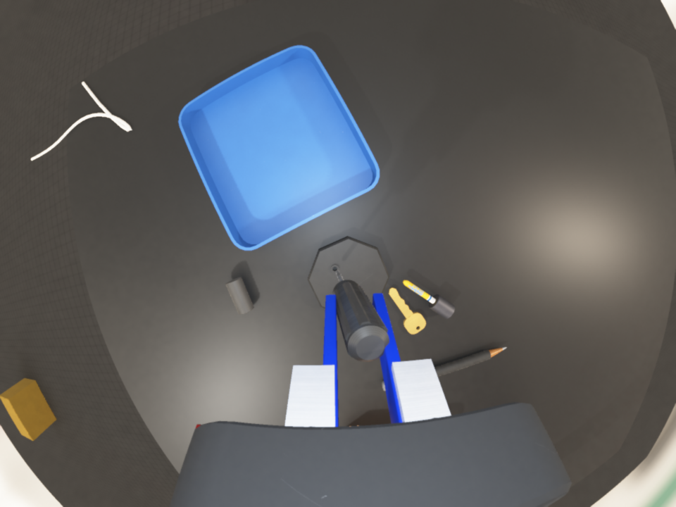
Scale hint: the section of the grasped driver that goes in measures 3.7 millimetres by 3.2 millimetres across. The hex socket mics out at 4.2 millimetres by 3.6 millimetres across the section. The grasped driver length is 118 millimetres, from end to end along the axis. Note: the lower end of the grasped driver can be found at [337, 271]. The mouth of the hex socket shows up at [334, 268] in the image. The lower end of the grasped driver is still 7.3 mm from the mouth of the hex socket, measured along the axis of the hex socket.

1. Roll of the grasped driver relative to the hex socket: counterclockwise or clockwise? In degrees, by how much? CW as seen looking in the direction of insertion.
Hard to tell from this view: somewhere between 14° clockwise and 40° counterclockwise. A closer look or another angle would help.
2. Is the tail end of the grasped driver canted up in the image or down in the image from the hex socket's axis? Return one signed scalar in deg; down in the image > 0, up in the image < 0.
3
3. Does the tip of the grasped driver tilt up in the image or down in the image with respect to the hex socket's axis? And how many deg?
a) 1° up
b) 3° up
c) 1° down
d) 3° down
b
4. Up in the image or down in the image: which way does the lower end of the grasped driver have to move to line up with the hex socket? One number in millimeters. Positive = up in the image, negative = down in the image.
0.8
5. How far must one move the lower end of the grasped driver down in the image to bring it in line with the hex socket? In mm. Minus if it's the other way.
-0.8
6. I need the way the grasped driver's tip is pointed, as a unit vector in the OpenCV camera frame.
[-0.12, -0.21, 0.97]
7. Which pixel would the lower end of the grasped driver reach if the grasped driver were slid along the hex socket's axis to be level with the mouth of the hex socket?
[337, 269]
